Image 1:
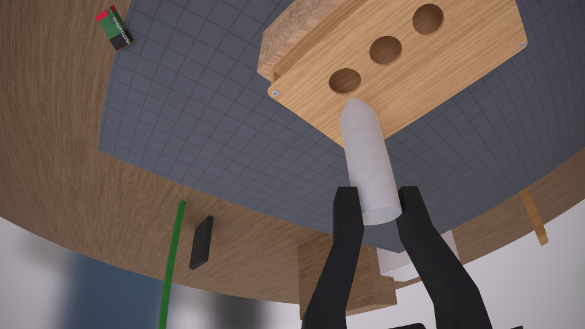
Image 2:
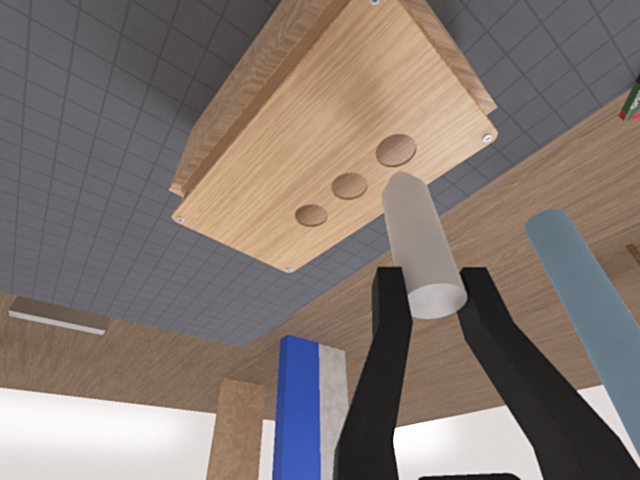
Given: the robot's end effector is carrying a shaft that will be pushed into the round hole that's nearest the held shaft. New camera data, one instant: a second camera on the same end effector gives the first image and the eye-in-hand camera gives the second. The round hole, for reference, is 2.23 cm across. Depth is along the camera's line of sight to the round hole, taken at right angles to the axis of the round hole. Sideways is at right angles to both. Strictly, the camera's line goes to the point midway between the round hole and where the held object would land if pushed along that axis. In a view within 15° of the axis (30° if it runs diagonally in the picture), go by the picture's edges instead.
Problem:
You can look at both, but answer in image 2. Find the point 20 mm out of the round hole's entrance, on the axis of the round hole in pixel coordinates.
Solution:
[402, 175]

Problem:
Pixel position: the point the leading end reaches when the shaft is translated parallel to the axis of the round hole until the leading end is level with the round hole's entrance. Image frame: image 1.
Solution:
[347, 82]

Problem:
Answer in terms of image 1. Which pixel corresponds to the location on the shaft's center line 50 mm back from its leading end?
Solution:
[370, 174]

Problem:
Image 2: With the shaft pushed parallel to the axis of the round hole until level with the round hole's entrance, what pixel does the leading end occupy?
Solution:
[393, 151]

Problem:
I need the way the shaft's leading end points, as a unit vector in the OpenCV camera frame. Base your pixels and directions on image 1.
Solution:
[-0.04, -0.84, 0.54]

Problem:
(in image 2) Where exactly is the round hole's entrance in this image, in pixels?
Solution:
[395, 151]

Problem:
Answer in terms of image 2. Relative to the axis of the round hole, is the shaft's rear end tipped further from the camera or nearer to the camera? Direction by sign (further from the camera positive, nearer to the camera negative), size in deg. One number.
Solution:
-6

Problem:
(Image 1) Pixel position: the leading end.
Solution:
[353, 103]

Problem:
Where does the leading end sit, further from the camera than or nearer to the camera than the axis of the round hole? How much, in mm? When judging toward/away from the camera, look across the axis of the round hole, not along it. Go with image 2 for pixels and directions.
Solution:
nearer, 0.6 mm

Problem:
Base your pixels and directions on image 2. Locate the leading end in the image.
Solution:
[399, 179]

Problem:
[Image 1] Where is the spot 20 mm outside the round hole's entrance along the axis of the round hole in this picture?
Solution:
[350, 100]

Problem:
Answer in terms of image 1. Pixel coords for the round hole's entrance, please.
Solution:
[345, 82]

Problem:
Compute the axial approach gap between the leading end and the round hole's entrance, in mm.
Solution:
22.8 mm

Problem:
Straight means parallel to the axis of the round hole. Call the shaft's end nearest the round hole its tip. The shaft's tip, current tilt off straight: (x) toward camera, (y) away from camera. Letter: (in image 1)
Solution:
x
